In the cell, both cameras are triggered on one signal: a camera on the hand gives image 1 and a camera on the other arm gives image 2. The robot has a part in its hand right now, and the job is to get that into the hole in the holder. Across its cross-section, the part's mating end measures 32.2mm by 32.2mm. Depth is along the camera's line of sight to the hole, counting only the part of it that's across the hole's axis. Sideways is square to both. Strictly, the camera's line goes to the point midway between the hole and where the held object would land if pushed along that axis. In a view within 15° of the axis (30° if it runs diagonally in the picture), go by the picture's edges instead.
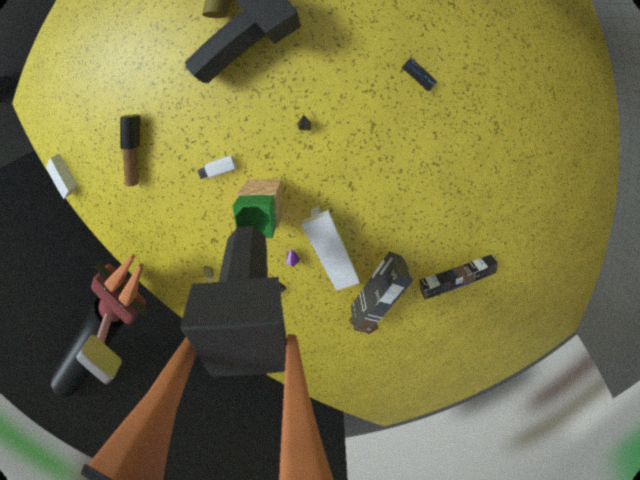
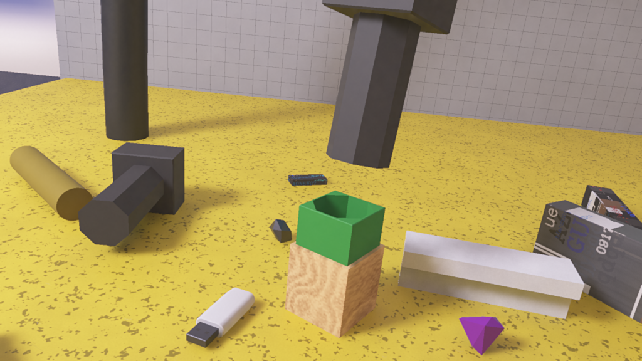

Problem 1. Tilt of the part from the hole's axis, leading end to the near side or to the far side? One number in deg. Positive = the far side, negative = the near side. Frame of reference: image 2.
-9.1

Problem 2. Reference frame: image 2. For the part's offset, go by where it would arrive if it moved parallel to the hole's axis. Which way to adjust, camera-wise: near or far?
Far.

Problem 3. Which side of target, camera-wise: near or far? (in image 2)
Near.

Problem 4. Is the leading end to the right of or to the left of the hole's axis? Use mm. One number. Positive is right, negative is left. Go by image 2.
+4.6

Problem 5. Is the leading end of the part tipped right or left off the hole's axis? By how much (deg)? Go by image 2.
Left, 4.9°
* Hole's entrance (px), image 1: (252, 222)
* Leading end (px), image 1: (247, 243)
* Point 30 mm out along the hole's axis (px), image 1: (244, 240)
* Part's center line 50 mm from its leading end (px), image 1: (244, 283)
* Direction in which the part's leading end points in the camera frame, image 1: [-0.19, -0.53, 0.83]
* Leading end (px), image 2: (357, 160)
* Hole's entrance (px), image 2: (343, 206)
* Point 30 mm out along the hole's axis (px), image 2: (349, 154)
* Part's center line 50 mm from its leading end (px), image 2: (377, 66)
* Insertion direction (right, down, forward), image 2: [-0.10, 0.94, 0.34]
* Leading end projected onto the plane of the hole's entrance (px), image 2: (351, 208)
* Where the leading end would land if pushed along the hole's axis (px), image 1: (254, 227)

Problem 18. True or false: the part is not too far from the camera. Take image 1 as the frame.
False

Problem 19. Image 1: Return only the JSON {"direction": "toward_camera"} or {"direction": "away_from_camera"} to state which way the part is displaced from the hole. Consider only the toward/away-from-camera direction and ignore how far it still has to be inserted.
{"direction": "away_from_camera"}
